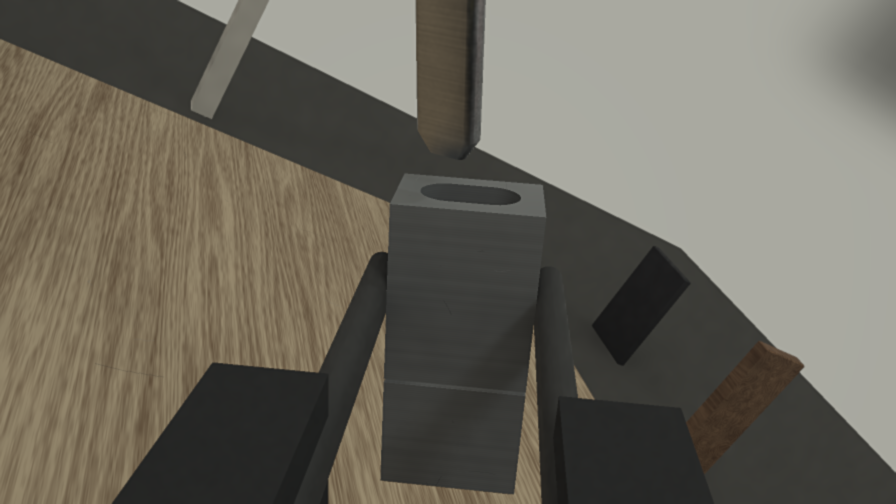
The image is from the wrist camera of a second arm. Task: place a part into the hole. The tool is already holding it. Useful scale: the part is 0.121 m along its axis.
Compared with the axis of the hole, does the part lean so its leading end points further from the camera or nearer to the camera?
further
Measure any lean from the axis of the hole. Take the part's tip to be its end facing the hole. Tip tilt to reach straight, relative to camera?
12.5° toward the camera.
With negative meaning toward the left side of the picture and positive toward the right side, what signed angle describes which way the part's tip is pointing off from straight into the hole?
+2.4°
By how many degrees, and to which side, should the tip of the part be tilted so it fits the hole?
2.4° to the left
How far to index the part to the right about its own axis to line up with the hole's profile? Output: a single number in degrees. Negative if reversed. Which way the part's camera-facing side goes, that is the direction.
24.0
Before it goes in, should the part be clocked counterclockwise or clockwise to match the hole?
counterclockwise
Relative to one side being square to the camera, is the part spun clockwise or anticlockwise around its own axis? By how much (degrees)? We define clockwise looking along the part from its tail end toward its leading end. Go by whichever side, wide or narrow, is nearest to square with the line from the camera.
clockwise, 28.8 degrees
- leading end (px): [448, 153]
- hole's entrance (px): [470, 193]
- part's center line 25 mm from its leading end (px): [449, 18]
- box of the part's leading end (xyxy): [429, 147, 466, 159]
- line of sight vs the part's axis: 63.0 degrees
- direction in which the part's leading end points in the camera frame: [-0.01, 0.83, 0.56]
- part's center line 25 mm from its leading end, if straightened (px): [457, 12]
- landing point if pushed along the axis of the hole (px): [445, 192]
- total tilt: 12.7 degrees
